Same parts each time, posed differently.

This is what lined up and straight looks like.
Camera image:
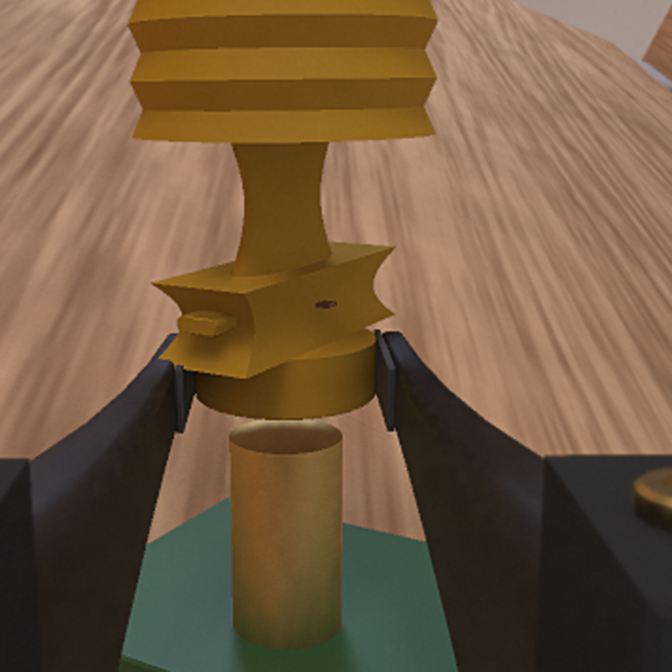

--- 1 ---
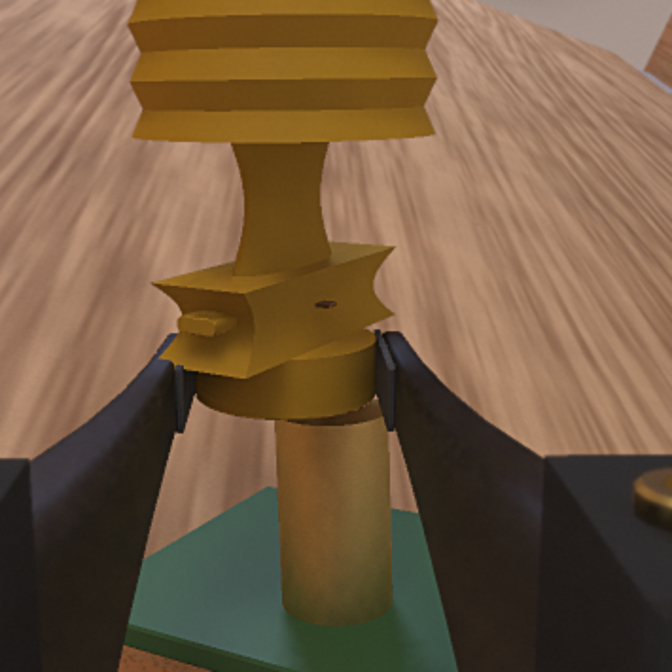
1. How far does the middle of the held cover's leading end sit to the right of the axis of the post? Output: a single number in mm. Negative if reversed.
-6.5

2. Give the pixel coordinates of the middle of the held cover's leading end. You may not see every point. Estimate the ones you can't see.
(285, 393)

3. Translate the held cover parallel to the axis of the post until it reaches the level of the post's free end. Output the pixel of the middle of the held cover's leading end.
(286, 410)

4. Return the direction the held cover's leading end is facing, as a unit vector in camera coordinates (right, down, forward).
[0.01, 0.98, 0.21]

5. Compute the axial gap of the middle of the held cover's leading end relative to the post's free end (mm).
2.6 mm

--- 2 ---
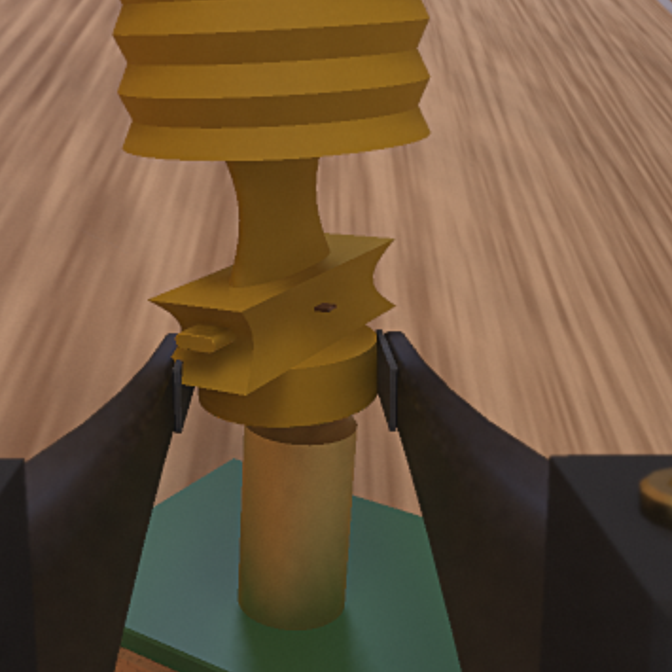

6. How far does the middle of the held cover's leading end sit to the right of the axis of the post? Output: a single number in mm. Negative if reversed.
-2.0

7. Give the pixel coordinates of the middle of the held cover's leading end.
(288, 394)

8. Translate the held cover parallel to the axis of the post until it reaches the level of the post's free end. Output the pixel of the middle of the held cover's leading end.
(286, 421)

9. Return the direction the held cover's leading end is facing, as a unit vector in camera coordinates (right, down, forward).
[0.05, 0.96, 0.28]

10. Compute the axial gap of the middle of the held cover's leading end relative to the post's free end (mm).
4.3 mm

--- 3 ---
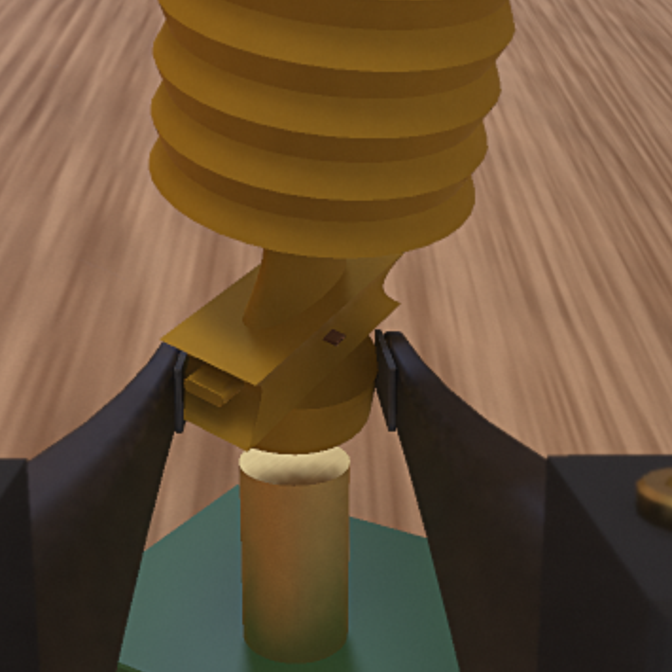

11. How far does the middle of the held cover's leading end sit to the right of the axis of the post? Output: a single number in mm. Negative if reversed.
-1.7

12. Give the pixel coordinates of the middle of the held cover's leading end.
(282, 395)

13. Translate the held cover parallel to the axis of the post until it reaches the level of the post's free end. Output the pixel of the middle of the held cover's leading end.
(283, 459)

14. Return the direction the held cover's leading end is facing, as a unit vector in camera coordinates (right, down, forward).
[-0.09, 0.82, 0.57]

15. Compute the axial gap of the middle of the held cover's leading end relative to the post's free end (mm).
10.3 mm

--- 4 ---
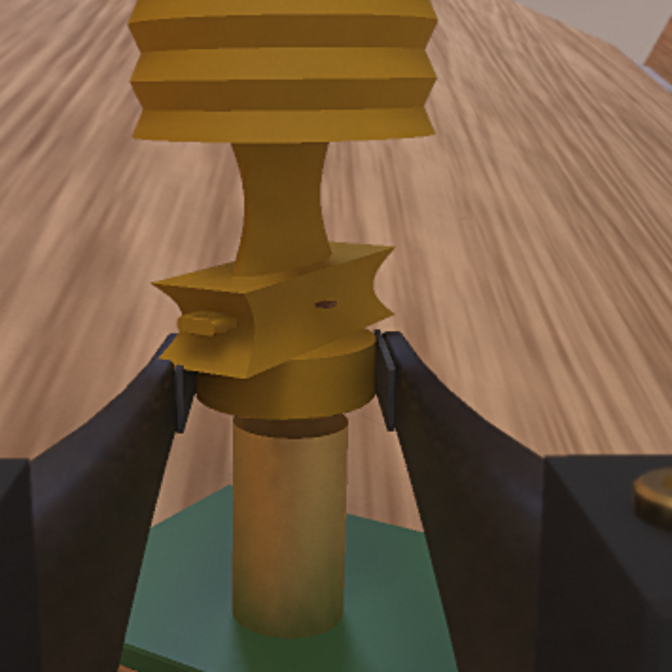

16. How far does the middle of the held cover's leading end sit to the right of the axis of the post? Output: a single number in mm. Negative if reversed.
-0.8

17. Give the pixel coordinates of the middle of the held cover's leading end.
(285, 393)

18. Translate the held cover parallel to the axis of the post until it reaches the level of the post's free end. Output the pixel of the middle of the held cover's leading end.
(285, 414)

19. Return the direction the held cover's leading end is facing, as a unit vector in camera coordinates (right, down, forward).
[0.01, 0.98, 0.21]

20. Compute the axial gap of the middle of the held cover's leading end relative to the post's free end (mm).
3.2 mm
